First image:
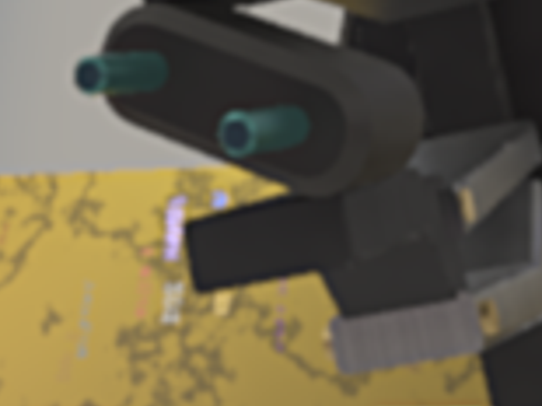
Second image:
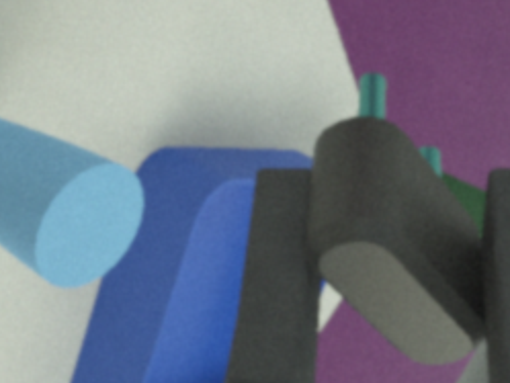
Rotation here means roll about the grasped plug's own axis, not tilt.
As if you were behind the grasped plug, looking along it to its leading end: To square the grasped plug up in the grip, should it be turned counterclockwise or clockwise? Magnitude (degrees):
clockwise, 30.2°
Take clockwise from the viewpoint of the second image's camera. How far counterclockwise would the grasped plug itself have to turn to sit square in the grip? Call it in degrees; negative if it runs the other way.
-30.2
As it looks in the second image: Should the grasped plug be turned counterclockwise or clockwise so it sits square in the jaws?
clockwise
